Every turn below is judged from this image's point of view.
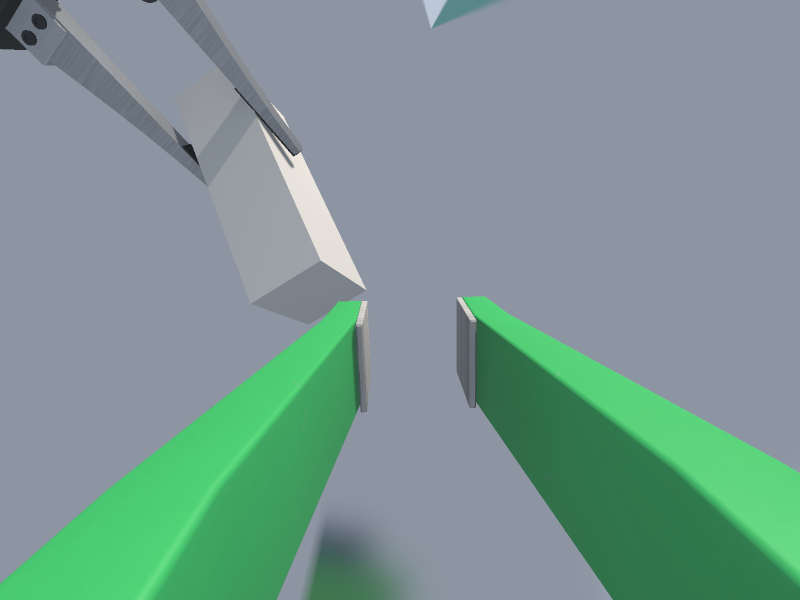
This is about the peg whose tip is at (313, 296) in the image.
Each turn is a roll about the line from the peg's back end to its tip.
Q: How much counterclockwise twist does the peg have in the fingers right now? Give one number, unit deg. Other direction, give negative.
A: -13

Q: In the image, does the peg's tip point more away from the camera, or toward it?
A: Toward

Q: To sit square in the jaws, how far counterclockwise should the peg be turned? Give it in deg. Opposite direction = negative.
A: 13
